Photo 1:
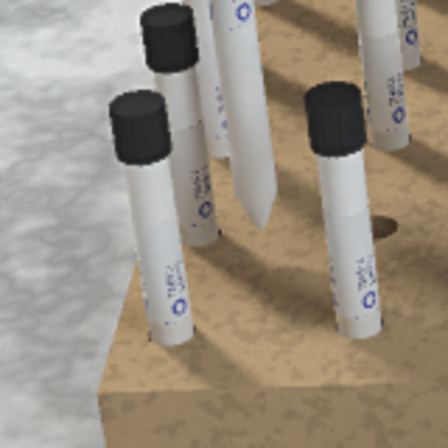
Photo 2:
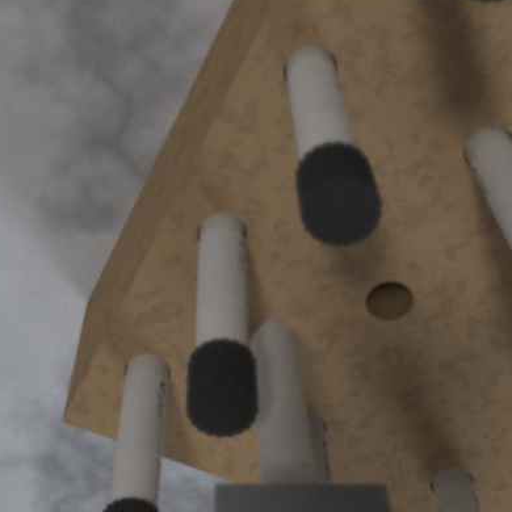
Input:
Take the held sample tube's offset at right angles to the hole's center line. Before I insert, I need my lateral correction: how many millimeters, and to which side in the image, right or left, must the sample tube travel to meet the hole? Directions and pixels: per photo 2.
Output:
22 mm, right
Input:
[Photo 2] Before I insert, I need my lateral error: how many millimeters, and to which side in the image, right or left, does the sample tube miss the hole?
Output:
22 mm, left
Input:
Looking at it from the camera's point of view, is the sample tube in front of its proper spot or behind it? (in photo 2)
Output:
front
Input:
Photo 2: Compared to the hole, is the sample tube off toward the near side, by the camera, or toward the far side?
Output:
Toward the near side, 4 mm.
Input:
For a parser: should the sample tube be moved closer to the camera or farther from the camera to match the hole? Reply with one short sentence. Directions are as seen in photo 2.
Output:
It should be moved farther from the camera.
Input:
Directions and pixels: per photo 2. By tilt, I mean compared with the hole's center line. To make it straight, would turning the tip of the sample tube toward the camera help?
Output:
Yes
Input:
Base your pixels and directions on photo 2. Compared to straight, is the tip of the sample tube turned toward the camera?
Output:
No
